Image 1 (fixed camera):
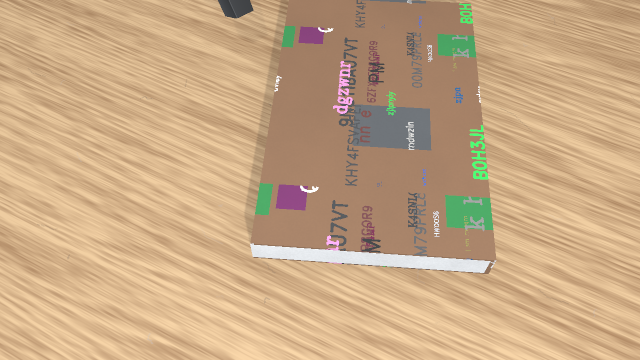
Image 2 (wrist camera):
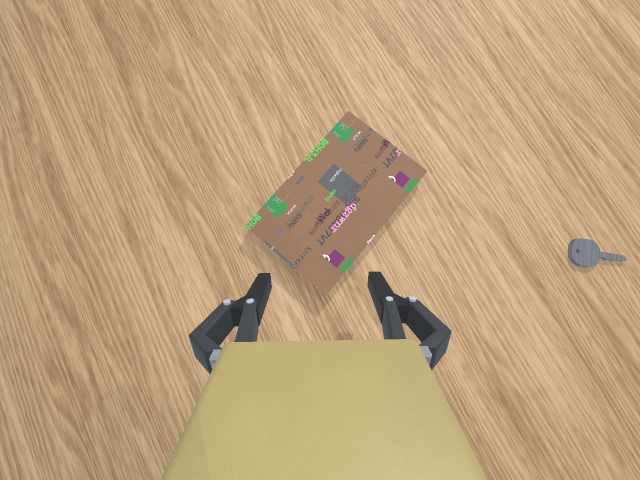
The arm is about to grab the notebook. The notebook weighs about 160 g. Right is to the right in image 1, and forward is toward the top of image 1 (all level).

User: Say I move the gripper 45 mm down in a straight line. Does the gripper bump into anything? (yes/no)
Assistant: yes
